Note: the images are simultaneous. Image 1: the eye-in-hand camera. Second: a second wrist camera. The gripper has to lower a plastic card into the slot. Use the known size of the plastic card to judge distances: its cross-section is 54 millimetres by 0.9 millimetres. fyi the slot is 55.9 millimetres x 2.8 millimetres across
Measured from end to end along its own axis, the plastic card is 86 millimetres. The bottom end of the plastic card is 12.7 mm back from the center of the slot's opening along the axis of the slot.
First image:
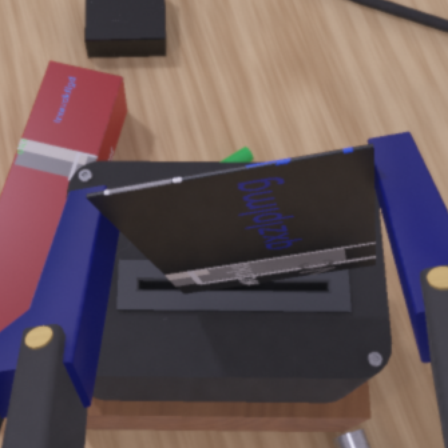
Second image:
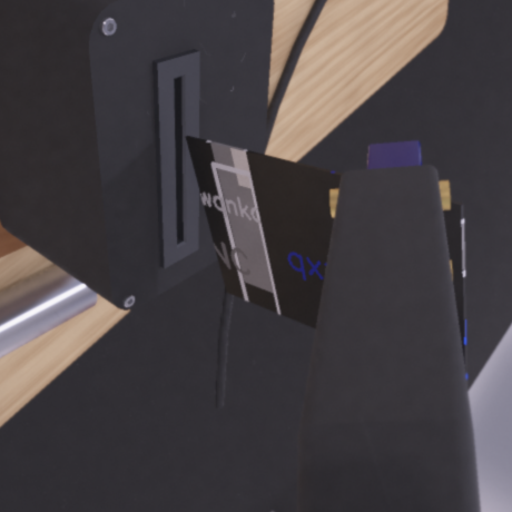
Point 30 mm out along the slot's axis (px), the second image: (256, 209)

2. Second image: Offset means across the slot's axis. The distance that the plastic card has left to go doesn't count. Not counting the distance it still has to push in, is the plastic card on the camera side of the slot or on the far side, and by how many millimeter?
On the far side, 6.8 mm.

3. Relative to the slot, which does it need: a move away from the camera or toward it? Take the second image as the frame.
toward
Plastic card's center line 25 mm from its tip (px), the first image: (266, 255)
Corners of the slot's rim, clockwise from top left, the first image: (138, 279), (328, 281), (329, 291), (138, 289)

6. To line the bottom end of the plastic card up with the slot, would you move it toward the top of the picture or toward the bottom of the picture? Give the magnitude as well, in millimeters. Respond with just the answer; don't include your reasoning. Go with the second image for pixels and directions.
9.4 mm up
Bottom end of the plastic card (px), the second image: (208, 219)
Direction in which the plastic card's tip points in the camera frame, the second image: [-0.80, -0.26, 0.54]
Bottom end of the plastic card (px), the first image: (277, 278)

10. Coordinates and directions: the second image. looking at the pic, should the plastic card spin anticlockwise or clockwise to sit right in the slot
clockwise

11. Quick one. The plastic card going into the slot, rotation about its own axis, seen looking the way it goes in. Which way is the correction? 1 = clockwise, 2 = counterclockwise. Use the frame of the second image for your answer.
1
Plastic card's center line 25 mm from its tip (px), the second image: (269, 240)
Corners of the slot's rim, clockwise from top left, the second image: (175, 79), (183, 77), (185, 242), (178, 245)
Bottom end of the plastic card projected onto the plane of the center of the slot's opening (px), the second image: (178, 202)
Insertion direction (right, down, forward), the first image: [0.00, 0.40, 0.92]
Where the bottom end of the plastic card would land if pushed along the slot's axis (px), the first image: (273, 289)
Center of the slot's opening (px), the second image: (180, 167)

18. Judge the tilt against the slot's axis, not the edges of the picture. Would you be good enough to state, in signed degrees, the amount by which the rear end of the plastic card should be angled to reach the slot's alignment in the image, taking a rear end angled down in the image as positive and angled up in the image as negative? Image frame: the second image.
+8°

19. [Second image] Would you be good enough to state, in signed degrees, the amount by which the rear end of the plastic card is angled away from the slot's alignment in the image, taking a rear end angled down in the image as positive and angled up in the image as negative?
-8°
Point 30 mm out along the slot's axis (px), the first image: (240, 256)

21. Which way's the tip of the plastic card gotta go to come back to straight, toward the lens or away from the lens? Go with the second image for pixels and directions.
Toward

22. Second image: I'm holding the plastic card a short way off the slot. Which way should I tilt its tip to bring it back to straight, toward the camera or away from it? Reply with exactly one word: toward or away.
toward
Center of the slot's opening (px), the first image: (233, 285)
